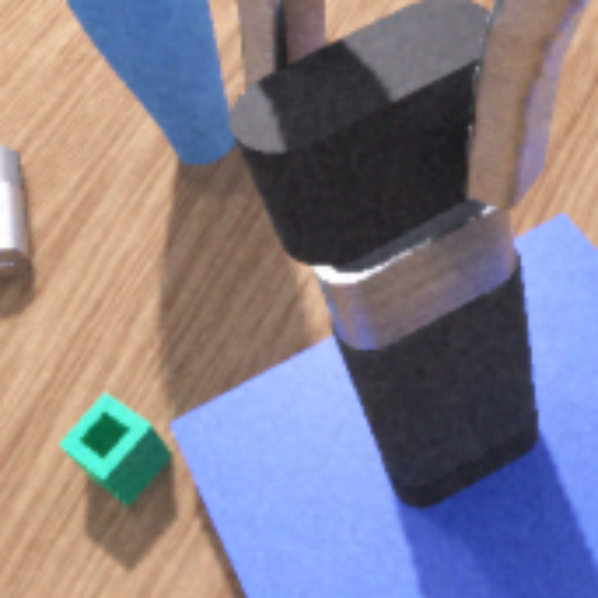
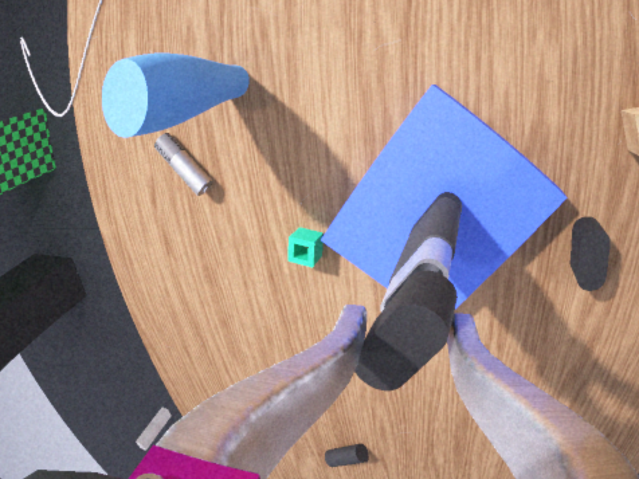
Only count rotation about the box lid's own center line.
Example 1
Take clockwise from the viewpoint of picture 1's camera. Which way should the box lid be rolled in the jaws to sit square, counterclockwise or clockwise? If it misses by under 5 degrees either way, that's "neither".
counterclockwise
